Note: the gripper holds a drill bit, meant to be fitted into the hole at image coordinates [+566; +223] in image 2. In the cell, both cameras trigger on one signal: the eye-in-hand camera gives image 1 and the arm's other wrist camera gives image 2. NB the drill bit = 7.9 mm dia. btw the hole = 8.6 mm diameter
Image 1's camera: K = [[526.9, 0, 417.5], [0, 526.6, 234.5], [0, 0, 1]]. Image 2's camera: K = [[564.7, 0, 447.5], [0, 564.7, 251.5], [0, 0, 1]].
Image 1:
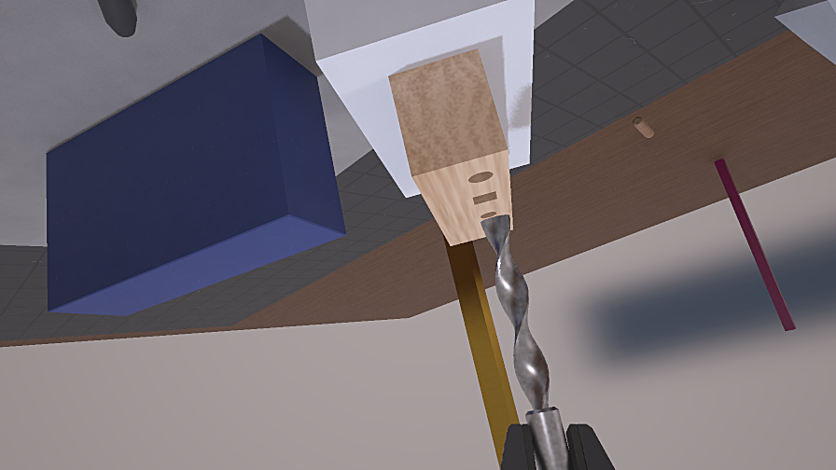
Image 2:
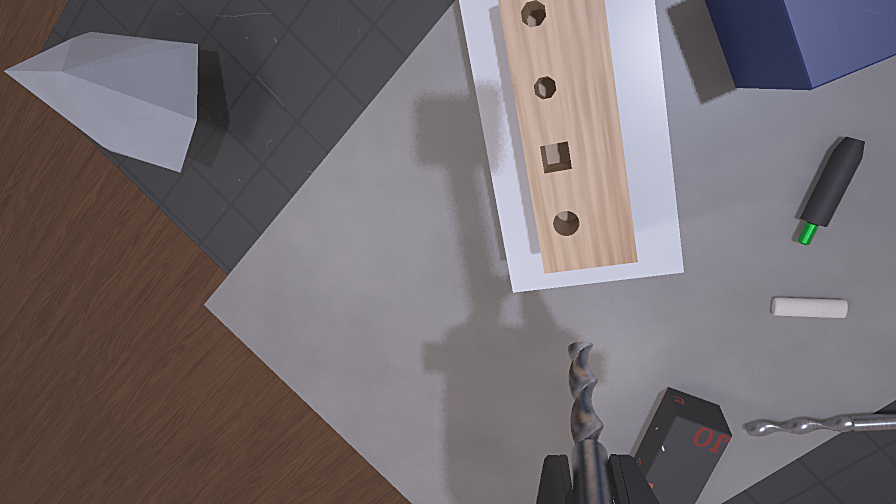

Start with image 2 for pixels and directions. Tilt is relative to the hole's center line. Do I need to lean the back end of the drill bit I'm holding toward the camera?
Yes.

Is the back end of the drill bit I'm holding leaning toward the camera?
No.
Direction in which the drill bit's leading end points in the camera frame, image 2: [0.18, -0.33, 0.93]
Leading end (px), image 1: [495, 218]
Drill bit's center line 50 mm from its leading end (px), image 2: [589, 456]
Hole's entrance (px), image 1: [480, 177]
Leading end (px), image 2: [580, 346]
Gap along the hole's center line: 25.1 mm
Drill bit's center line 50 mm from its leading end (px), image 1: [542, 416]
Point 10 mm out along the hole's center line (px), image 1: [488, 204]
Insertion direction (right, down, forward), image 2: [0.22, -0.28, 0.93]

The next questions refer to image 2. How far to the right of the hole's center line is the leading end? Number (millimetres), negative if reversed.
+5.9

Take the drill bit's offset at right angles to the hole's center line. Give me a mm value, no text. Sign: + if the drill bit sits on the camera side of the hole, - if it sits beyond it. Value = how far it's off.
-32.3

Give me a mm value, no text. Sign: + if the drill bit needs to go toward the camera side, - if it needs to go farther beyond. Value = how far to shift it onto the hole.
32.3
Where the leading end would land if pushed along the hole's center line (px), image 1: [471, 135]
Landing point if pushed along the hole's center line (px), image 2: [580, 315]
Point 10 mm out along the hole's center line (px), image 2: [565, 230]

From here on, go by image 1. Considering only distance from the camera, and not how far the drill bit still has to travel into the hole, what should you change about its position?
Move it farther from the camera
